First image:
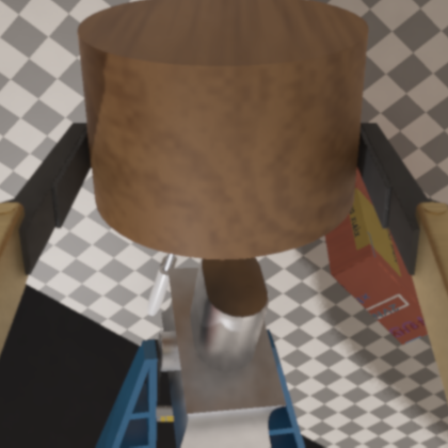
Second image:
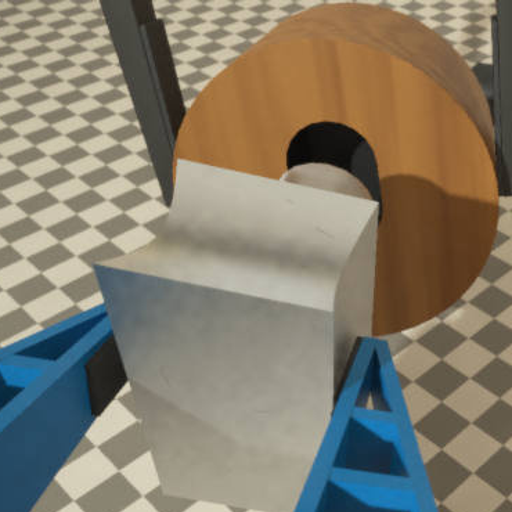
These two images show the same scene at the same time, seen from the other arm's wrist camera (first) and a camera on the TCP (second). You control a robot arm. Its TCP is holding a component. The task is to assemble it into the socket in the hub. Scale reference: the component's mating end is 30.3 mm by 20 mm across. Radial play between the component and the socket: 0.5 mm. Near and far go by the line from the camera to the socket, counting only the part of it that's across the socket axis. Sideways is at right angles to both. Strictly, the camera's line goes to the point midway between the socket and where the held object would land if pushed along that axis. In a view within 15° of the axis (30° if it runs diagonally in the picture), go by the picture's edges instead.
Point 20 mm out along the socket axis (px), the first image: [223, 251]
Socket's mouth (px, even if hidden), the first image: [222, 194]
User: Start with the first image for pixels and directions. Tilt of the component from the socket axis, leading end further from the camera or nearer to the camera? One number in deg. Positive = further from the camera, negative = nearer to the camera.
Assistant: -12
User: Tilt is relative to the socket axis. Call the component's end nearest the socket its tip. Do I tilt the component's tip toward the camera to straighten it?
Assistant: No.
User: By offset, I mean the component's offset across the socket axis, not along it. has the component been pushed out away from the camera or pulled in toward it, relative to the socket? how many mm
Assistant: pulled in toward the camera, 3.0 mm
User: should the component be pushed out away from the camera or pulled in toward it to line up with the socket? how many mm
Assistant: pushed out away from the camera, 3.0 mm
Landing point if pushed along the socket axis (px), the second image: [347, 174]
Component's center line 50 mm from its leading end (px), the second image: [236, 413]
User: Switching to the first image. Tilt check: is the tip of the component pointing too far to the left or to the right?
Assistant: right
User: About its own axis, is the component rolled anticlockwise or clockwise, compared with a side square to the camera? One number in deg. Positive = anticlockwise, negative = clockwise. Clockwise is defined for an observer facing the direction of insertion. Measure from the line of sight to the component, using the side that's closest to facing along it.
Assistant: -21
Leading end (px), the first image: [234, 279]
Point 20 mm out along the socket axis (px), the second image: [321, 220]
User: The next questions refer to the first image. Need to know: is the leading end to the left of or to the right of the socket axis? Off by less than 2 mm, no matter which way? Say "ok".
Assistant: Right
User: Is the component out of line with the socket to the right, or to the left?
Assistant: right
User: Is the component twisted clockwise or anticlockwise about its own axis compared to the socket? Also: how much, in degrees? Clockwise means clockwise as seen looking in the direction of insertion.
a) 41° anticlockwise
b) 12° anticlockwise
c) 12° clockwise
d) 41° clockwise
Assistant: c
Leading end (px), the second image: [328, 223]
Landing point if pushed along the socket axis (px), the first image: [234, 199]
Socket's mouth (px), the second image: [335, 186]
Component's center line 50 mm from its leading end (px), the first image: [212, 373]
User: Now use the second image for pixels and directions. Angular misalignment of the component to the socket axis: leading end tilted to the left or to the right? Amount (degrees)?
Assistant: Right, 2°
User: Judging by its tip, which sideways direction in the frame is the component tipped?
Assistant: Right
